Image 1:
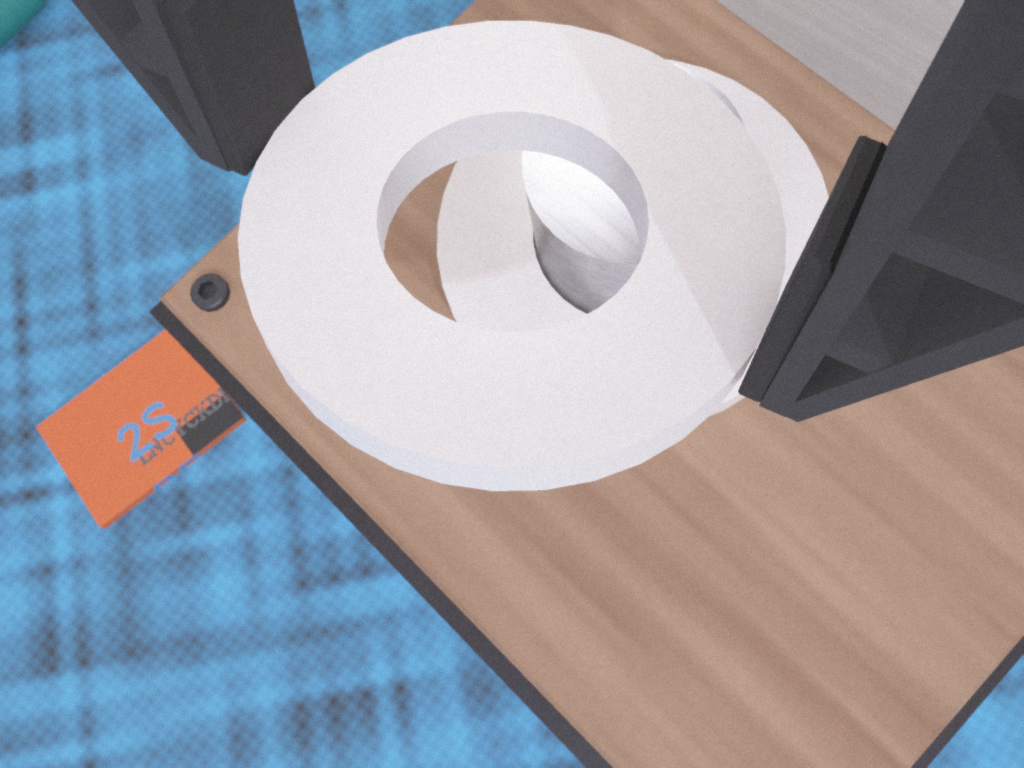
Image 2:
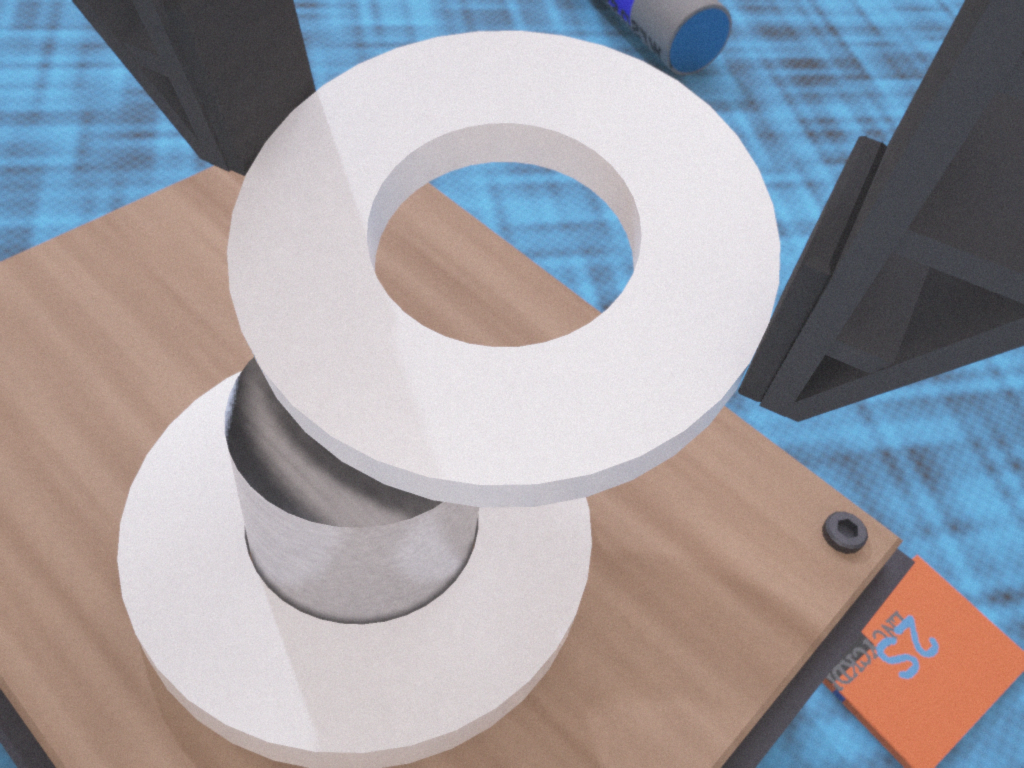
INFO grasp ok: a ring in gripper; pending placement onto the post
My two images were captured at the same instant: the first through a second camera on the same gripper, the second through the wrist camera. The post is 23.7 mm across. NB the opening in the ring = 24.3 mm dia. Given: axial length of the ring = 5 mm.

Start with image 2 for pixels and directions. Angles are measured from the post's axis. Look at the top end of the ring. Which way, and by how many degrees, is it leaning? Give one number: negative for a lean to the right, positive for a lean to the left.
+6°

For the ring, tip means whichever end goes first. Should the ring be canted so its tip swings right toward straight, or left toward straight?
Left

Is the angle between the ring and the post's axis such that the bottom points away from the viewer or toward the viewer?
Away

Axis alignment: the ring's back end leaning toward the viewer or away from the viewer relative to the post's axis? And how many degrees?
Toward, 12 deg

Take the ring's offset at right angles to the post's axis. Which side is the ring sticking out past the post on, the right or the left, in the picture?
right

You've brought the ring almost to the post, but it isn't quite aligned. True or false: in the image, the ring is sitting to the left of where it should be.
False

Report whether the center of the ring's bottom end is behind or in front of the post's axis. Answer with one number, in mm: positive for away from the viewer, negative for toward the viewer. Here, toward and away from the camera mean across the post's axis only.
+13.0

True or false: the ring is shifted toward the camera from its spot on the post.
False
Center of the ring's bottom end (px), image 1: [512, 250]
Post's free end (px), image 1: [635, 158]
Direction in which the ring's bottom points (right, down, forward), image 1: [-0.01, 0.45, 0.89]
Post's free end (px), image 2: [361, 412]
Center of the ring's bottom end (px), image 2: [504, 262]
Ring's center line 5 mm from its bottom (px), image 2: [504, 230]
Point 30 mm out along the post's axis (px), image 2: [354, 133]
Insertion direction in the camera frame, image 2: [-0.11, 0.63, 0.77]
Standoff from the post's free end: 7.4 mm
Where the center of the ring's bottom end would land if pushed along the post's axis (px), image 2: [496, 316]
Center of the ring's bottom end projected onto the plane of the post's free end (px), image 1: [519, 278]

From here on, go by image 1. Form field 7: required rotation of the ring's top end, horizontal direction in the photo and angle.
Left, 7°
